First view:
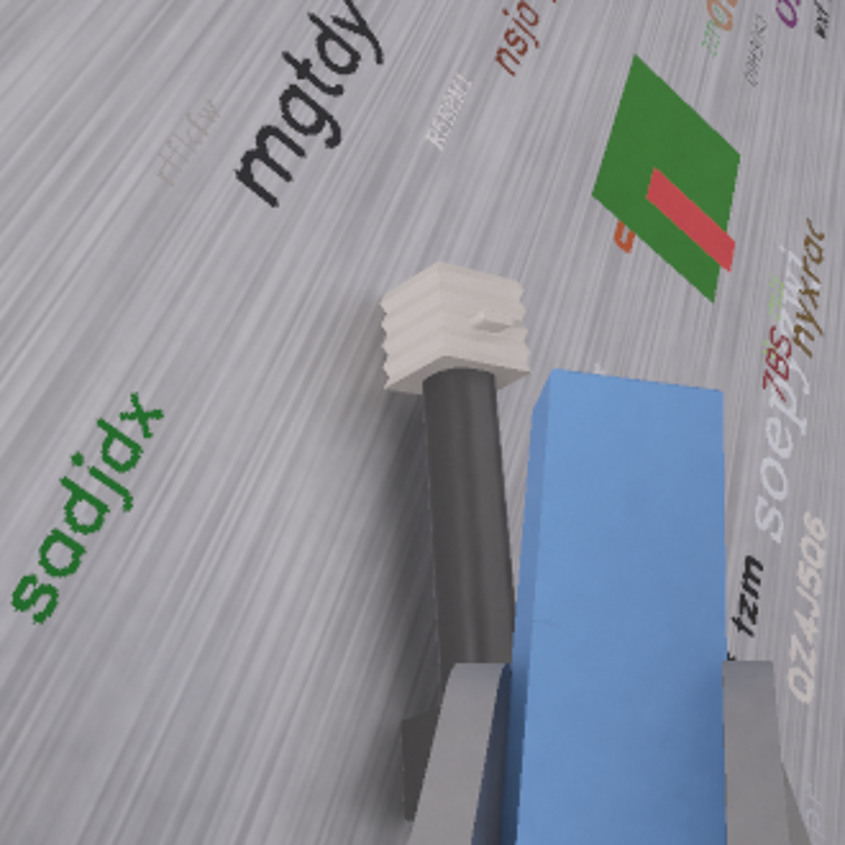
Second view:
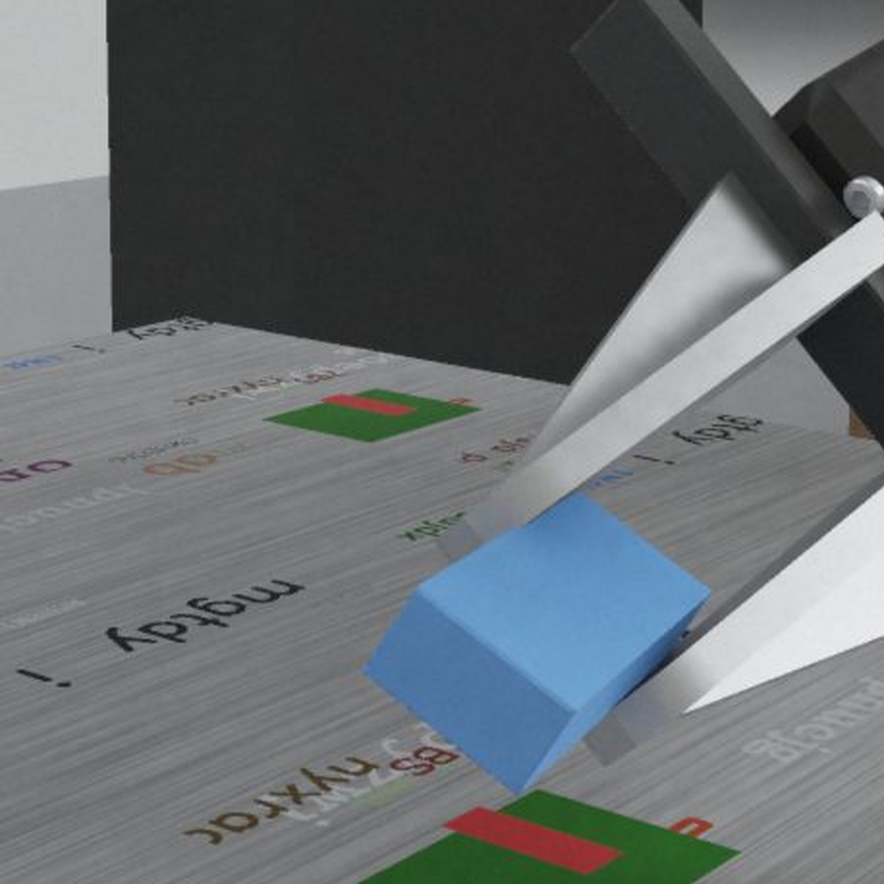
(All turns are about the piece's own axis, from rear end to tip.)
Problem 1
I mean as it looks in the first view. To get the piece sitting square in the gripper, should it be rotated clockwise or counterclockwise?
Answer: counterclockwise
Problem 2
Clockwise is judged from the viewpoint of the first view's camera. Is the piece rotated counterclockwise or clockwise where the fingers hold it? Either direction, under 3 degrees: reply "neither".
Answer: clockwise
